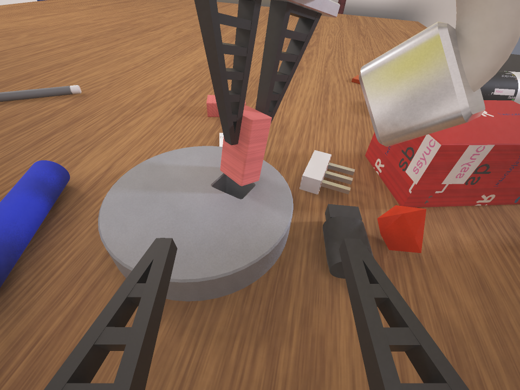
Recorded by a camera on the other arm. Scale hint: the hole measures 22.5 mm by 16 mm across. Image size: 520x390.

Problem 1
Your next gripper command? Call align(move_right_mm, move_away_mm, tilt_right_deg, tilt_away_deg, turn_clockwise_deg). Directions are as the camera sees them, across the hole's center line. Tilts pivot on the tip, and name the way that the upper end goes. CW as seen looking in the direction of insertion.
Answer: align(-3.9, -5.1, -8, -9, -18)
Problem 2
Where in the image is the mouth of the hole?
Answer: [233, 184]
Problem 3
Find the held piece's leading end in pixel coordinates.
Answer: [239, 175]
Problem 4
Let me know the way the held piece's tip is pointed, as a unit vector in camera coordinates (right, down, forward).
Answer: [-0.18, 0.82, 0.54]
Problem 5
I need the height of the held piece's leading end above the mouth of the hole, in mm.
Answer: 3.8 mm
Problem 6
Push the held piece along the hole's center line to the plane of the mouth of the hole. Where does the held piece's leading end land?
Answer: [239, 179]
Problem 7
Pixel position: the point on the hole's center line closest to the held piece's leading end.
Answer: [233, 180]
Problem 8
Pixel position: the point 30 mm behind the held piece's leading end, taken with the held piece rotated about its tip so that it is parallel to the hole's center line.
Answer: [239, 132]
